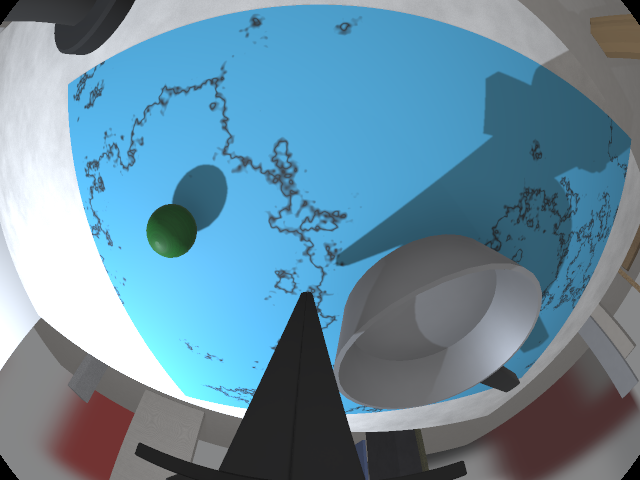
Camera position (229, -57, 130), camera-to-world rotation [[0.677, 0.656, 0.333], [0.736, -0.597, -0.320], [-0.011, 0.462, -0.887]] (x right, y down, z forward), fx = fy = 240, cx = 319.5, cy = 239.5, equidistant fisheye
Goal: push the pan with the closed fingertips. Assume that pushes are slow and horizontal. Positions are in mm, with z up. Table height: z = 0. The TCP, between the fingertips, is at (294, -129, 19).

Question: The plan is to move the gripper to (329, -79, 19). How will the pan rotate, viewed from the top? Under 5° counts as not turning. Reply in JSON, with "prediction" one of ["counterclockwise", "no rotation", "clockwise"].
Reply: {"prediction": "clockwise"}
